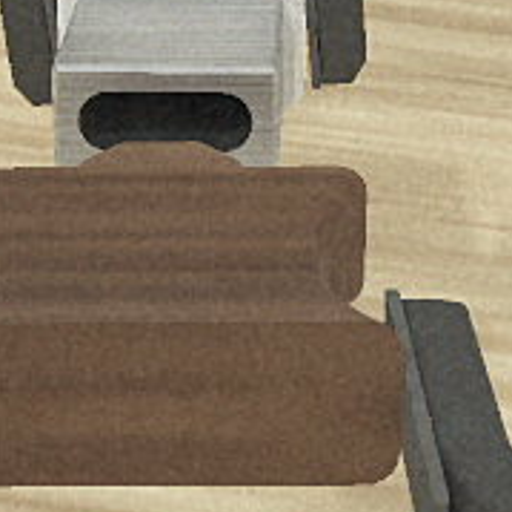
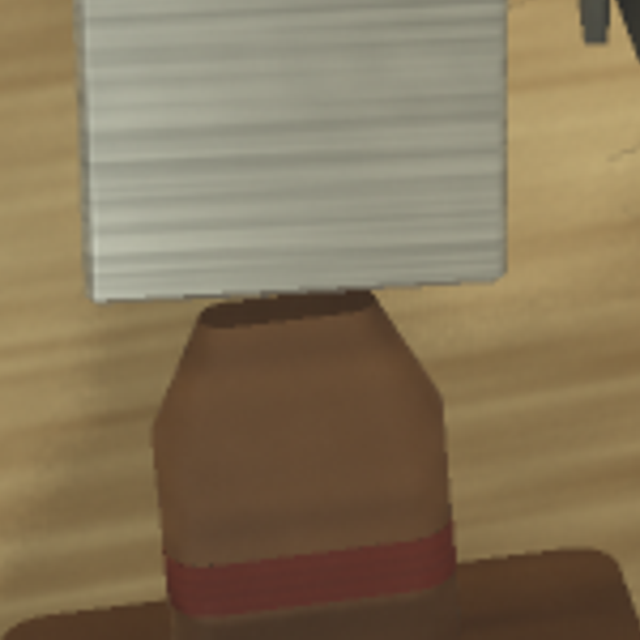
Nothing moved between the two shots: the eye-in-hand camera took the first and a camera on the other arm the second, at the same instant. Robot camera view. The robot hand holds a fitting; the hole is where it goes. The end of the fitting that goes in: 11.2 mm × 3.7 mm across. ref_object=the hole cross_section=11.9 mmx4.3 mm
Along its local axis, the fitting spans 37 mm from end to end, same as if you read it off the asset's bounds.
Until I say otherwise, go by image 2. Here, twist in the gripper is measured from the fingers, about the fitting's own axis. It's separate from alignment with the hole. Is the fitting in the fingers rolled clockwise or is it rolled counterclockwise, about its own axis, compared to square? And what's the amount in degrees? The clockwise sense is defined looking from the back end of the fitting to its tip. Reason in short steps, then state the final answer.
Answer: Across its tip, its midline runs from (198, 318) to (375, 296)
Square in the fingers, that would run from (198, 318) to (375, 296)
So it's rolled about 0°
=> 0 degrees
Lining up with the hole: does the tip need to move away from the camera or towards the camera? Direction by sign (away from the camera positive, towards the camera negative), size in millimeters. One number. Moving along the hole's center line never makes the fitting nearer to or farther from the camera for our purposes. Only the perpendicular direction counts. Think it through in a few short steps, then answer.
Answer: Image 2: tip at (286, 307), hole at (289, 248)
Image 1: tip at (161, 157), hole at (165, 122)
Let g be the gap along the axis, d the offset away from image 2's camera, and s the offset to the right in image 2
s ≈ -0.1 mm
In image 2 it looks 2.2 mm out along the axis: 0.89 g - 0.46 d = 2.2
In image 1 it looks 2.3 mm out along the axis: 0.37 g + 0.89 d - 0.26 s = 2.3
Solving: g = 3.1 mm, d = 1.3 mm
=> -1.3
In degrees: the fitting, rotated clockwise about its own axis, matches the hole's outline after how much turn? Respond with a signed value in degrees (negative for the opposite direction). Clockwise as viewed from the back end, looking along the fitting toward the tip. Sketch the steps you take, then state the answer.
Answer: Across its tip, its midline runs from (198, 318) to (375, 296)
Matched to the hole, that would run from (198, 318) to (375, 297)
So it's rolled about 0°
=> 0
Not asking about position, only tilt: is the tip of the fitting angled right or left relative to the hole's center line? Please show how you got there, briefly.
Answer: Tip at (286, 307)
10 mm back along its center line: (309, 543)
If it were straight, that would be at (291, 540)
The difference has a component of 18.2 px right
At about 25.82 px/mm, that's 18.2 / 25.82 = 0.7 mm
Its back end leans asin(0.7 / 10) = 4° that way, so its tip points left
=> Left
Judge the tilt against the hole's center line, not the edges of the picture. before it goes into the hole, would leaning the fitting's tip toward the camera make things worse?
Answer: no
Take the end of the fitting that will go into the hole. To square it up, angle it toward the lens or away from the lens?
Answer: Toward the lens
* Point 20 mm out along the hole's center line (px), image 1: (140, 244)
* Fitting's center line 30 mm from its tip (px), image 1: (156, 348)
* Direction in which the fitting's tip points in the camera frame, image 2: [-0.08, -0.97, -0.24]
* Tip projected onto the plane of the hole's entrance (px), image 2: (285, 232)
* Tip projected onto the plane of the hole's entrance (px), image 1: (164, 140)
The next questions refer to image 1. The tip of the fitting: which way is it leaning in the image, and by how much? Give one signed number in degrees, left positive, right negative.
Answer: 3°
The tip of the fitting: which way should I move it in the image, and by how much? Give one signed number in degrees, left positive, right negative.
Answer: -3°
